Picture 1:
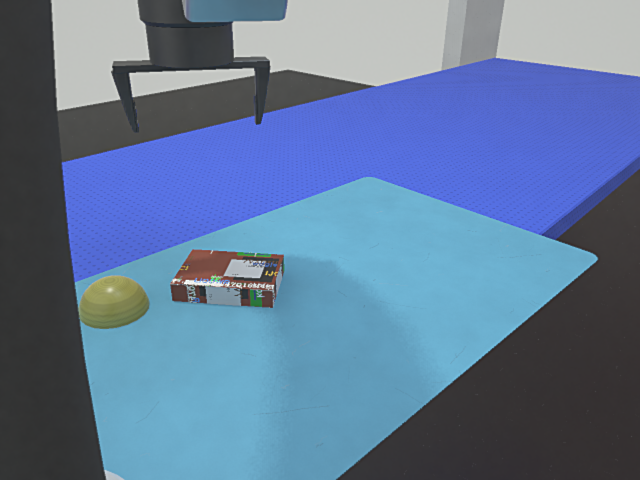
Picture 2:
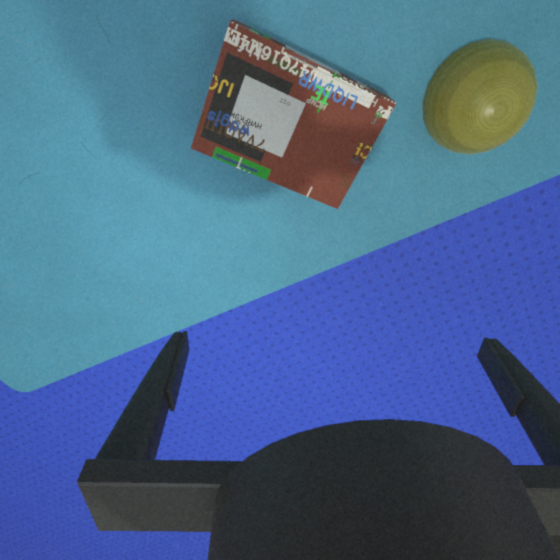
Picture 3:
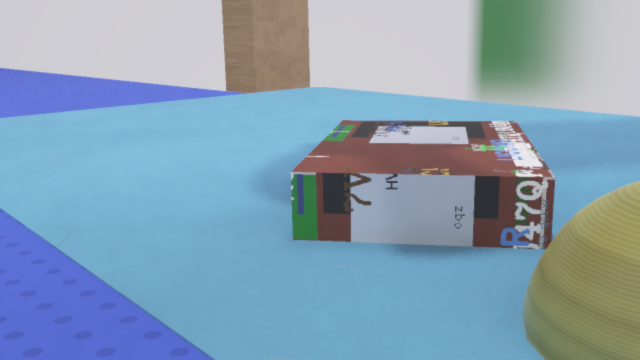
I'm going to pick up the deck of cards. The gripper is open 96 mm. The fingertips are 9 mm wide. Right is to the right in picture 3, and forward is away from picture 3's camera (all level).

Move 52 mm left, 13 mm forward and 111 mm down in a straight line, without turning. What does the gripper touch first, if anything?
Nothing
